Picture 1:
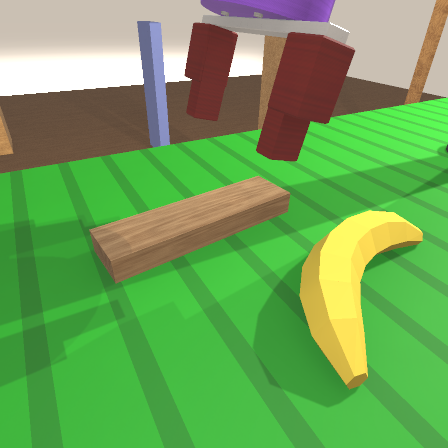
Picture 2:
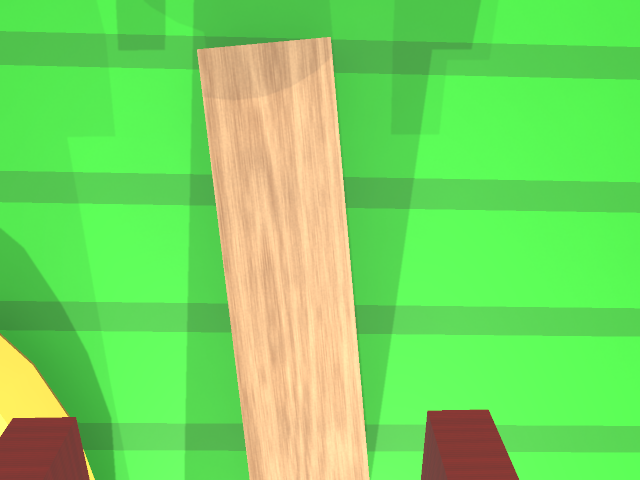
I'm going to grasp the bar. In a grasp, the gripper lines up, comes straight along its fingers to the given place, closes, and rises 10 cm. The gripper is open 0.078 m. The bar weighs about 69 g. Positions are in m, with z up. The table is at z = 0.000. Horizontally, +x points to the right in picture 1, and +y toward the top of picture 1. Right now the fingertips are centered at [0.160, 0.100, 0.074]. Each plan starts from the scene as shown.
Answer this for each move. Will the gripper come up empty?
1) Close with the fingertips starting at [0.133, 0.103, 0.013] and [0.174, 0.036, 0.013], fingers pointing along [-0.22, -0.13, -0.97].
Yes
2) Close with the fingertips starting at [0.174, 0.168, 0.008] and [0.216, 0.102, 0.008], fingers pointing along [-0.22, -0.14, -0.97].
No
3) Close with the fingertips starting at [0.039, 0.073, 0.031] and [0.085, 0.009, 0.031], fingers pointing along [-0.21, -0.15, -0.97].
Yes
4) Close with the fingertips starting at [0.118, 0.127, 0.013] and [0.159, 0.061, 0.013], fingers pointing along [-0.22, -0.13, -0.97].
No
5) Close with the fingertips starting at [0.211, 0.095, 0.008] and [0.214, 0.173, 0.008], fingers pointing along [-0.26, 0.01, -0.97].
Yes
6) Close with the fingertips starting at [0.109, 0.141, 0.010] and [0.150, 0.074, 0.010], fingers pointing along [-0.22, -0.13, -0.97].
No
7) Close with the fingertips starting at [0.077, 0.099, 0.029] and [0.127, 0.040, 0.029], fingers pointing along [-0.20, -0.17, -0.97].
Yes
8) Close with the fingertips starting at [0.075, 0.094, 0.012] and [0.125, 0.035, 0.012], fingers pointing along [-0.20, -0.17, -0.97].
No
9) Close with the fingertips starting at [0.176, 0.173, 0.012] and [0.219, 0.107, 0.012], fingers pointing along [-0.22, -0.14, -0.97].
No
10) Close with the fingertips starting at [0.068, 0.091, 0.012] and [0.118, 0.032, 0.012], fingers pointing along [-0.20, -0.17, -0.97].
No
